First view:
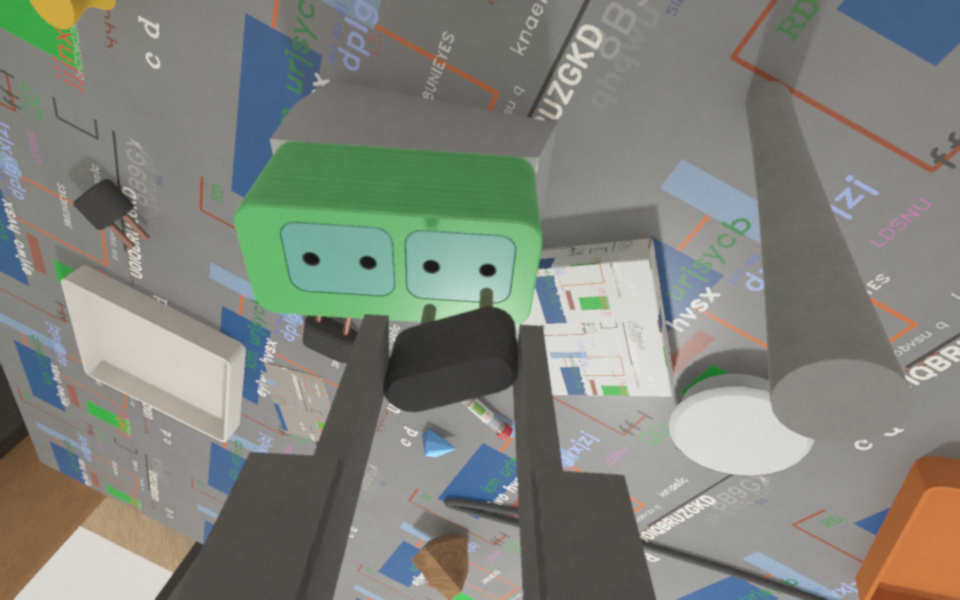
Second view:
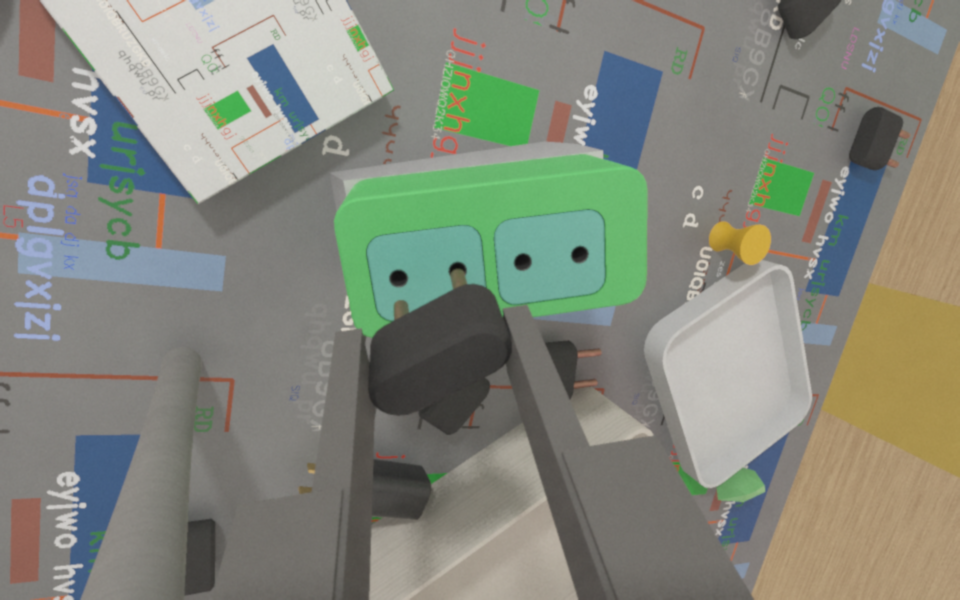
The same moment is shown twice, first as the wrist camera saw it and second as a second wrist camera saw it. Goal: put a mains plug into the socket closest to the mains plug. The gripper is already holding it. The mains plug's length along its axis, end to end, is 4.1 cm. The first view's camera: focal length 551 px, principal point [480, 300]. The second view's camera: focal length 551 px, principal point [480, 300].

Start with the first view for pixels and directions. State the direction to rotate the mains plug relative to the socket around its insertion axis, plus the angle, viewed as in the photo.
clockwise, 23°
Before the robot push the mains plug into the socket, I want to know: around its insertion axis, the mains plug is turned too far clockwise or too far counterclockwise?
Too far counterclockwise
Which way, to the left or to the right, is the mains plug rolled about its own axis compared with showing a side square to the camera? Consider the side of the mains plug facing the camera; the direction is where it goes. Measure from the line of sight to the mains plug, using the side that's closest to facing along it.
Left
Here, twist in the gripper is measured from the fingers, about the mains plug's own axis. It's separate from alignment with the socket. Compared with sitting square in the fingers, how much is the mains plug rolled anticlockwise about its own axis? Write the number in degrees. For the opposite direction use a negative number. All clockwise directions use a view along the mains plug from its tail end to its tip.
23
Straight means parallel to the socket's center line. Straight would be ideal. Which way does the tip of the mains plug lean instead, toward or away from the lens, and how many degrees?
Away from the lens, 10°
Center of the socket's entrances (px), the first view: [459, 268]
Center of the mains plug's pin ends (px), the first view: [458, 300]
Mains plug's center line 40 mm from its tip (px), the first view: [449, 382]
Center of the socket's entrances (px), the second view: [428, 274]
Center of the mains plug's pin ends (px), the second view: [429, 290]
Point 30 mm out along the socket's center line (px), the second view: [432, 307]
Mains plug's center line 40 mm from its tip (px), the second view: [440, 372]
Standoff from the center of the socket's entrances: 16.1 mm
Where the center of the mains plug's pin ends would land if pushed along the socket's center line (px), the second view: [427, 274]
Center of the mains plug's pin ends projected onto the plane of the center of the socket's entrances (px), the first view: [460, 269]
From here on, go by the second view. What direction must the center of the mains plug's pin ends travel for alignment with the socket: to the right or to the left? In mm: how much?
Right, 0.3 mm
